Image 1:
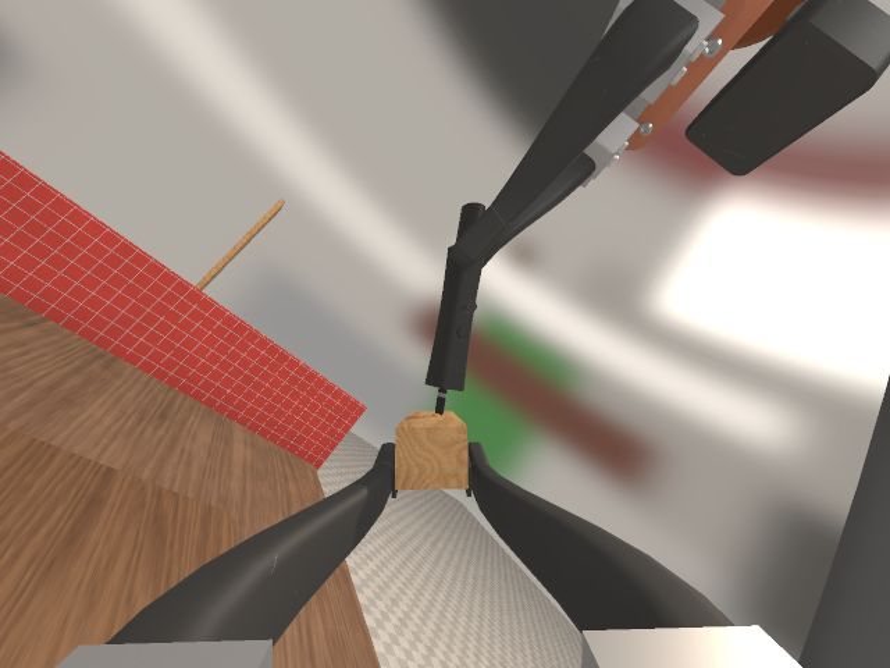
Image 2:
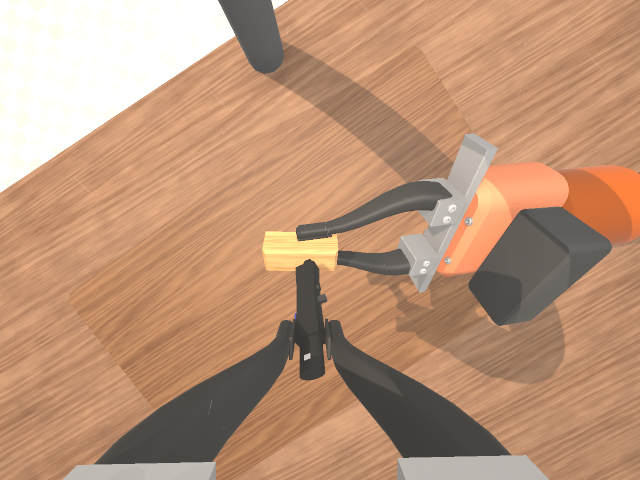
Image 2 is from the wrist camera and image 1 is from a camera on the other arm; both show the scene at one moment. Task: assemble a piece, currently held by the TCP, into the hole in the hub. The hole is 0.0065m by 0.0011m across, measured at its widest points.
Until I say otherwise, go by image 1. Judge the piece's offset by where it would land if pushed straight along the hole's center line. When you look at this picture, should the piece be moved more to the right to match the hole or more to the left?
left

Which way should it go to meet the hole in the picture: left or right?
Left

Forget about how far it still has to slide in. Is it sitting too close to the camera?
Yes

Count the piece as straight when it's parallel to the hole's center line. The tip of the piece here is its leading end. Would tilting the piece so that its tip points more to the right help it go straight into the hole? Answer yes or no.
yes

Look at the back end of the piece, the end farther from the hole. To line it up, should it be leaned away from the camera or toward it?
Away

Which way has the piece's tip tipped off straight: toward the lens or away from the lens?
Away from the lens, by 3°.
